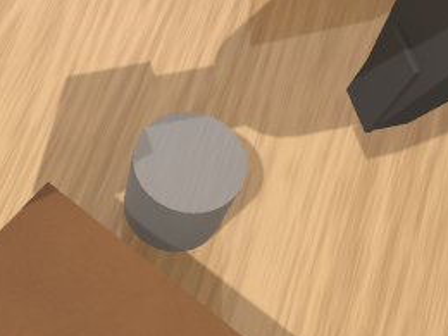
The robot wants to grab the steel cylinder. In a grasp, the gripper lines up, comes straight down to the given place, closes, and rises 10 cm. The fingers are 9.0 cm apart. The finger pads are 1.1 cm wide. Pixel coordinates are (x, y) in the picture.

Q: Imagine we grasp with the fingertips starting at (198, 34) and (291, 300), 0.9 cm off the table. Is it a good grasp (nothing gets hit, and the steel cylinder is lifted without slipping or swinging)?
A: No.
